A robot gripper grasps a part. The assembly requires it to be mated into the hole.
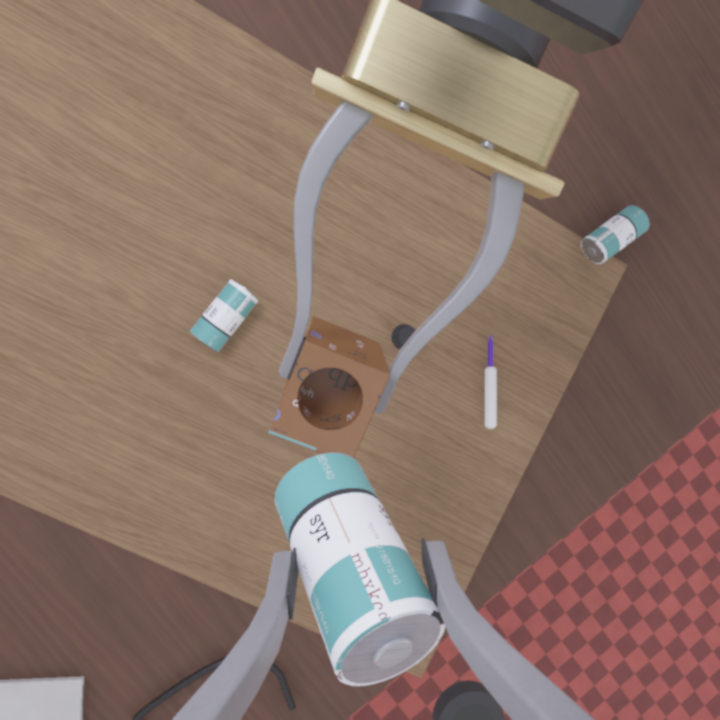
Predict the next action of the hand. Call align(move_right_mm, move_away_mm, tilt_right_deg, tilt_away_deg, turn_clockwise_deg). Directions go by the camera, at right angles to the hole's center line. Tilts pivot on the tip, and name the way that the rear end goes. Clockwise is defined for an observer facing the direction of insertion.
align(1.5, -3.9, -21, -20, 0)
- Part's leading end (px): [319, 487]
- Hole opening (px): [330, 399]
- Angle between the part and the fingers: 29.1°
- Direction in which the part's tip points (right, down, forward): [-0.37, -0.54, 0.75]
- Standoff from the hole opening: 72.7 mm
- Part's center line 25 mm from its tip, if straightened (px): [315, 533]
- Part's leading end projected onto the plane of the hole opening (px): [325, 408]
